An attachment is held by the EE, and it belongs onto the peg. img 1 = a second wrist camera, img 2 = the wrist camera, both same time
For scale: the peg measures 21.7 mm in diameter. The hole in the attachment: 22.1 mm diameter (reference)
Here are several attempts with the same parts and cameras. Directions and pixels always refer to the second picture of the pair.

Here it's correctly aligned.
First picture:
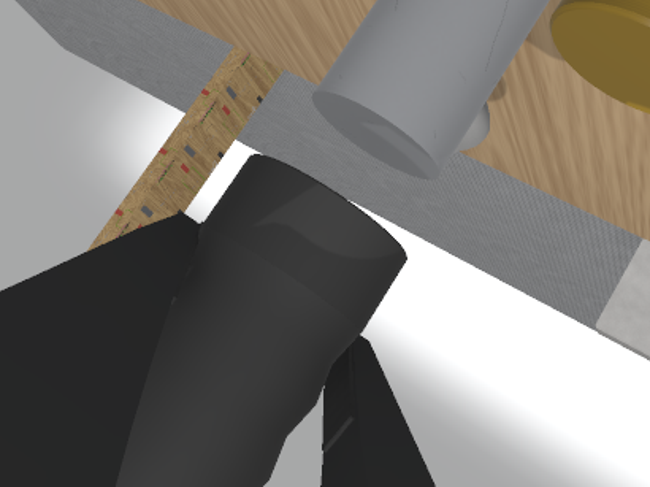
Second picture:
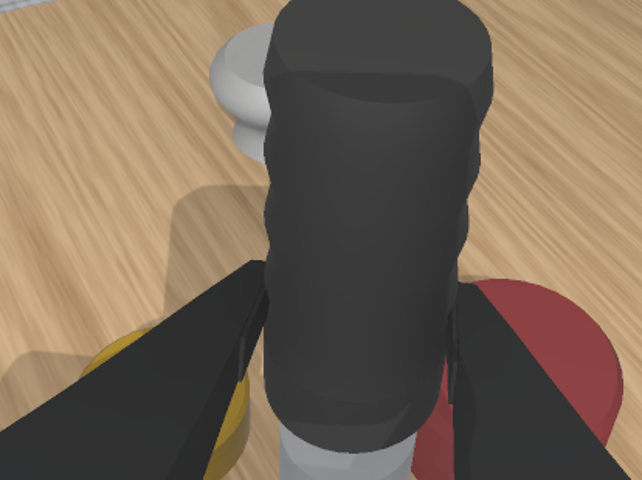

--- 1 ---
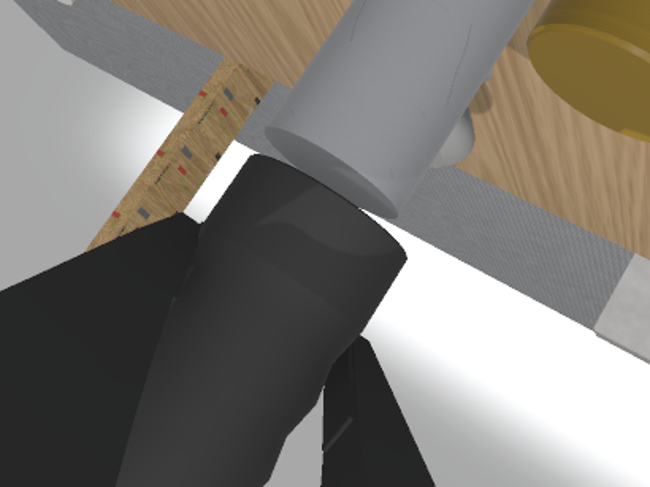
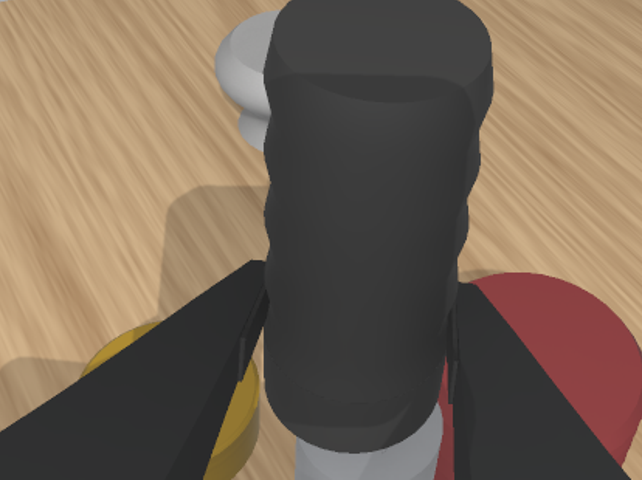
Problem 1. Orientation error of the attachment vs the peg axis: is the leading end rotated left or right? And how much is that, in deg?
0.0 degrees

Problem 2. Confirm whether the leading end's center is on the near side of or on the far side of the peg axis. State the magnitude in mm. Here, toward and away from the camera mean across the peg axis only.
Far side, 6 mm

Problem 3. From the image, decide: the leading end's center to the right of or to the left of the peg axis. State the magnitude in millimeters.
Left, 3 mm

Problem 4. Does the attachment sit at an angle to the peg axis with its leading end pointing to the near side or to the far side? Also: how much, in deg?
0.0 degrees
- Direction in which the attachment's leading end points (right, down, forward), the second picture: [-0.11, 0.77, 0.62]

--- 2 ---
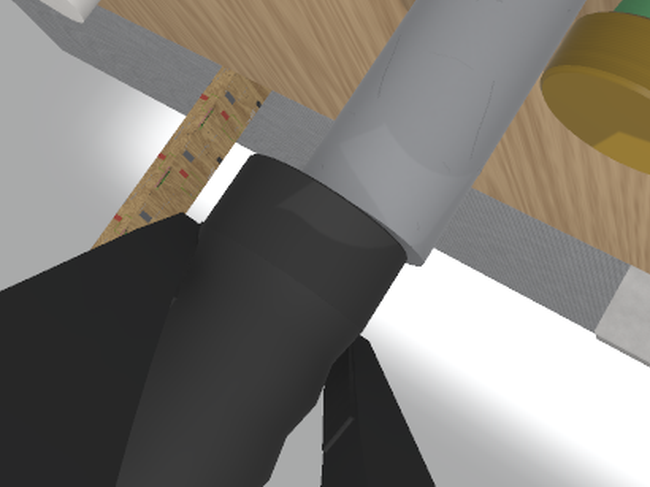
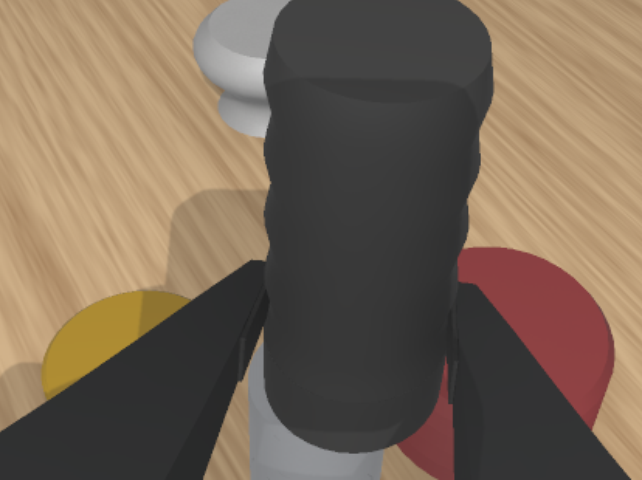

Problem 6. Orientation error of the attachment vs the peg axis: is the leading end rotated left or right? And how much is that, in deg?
0.0 degrees

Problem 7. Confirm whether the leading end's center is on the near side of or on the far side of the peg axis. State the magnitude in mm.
0 mm

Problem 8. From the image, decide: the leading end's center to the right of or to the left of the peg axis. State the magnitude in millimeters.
Right, 5 mm

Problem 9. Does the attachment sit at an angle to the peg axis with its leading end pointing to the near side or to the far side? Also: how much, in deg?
0.0 degrees
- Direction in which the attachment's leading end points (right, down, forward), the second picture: [-0.11, 0.77, 0.62]

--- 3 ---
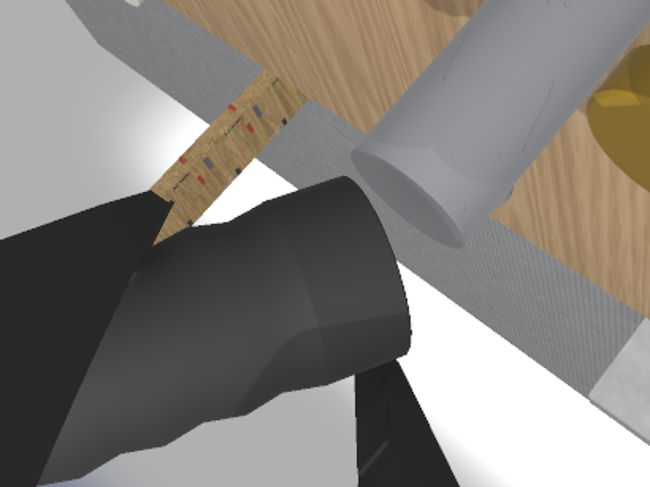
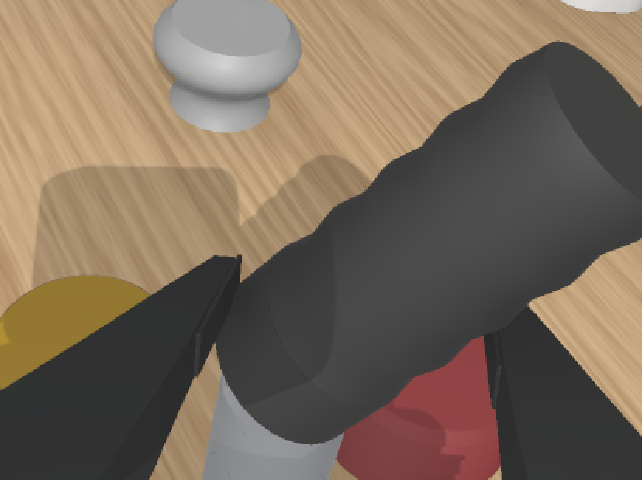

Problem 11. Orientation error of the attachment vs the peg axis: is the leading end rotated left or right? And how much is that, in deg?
Left, 29.3 degrees

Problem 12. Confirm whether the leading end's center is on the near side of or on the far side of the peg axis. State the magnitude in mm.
Near side, 5 mm

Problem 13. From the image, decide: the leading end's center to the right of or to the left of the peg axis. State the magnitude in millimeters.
Left, 1 mm

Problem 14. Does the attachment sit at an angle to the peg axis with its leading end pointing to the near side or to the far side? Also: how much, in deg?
Near side, 3.4 degrees
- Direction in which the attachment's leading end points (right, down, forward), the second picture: [-0.69, 0.57, 0.45]

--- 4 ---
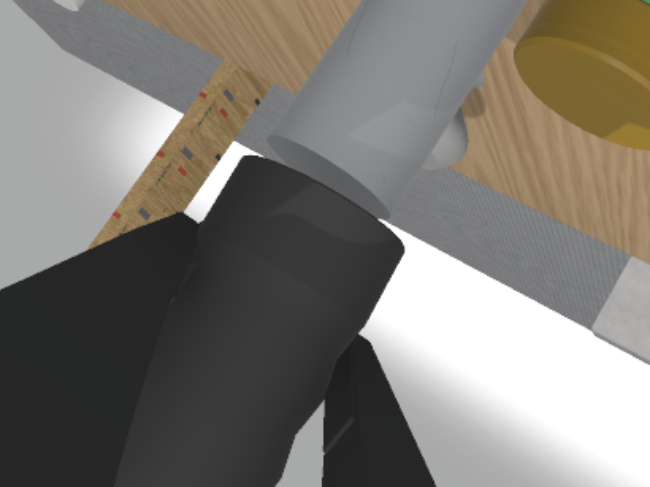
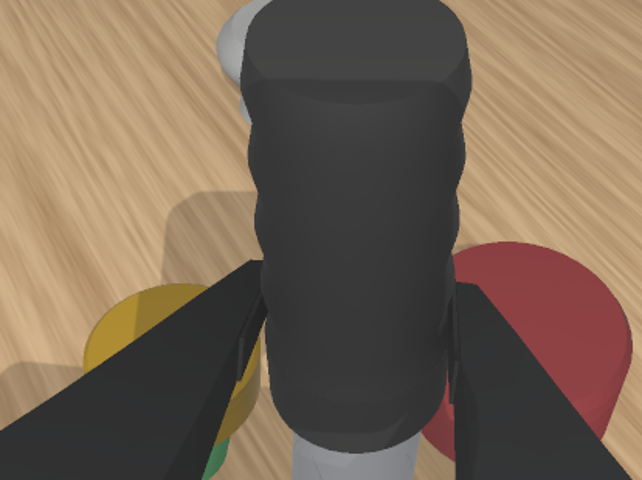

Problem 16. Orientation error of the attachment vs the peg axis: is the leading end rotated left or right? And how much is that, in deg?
Right, 3.4 degrees

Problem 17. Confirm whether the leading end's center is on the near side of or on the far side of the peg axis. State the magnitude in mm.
Near side, 6 mm

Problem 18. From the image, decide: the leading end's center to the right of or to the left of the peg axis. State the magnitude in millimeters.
Left, 1 mm

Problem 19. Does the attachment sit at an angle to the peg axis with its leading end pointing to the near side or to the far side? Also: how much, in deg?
Far side, 0.5 degrees
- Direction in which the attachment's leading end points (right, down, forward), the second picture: [-0.05, 0.77, 0.63]

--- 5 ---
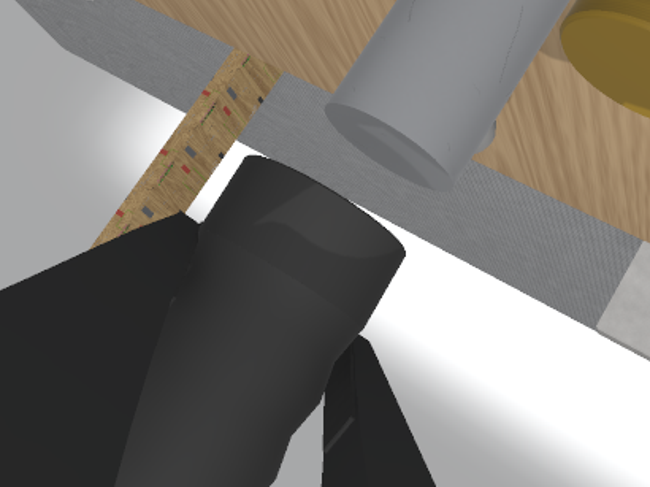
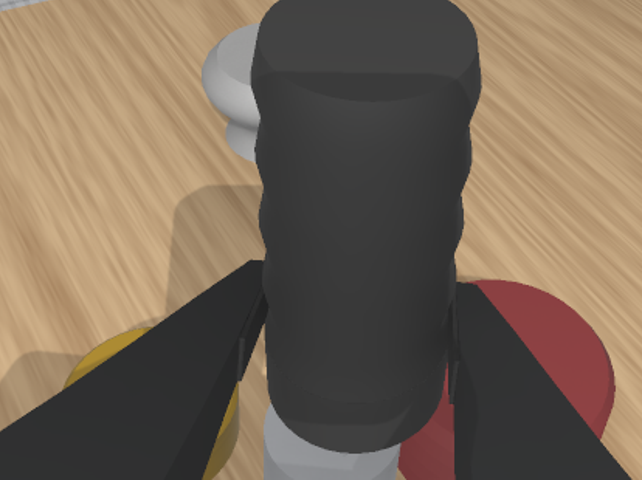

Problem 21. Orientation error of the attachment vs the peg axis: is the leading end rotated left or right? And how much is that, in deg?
Right, 1.9 degrees

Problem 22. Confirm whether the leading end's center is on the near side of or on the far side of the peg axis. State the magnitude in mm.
Far side, 1 mm

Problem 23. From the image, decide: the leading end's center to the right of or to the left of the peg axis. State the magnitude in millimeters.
Right, 3 mm

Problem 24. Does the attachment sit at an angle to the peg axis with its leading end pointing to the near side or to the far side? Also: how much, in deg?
0.0 degrees
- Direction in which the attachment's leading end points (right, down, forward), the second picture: [-0.07, 0.78, 0.63]
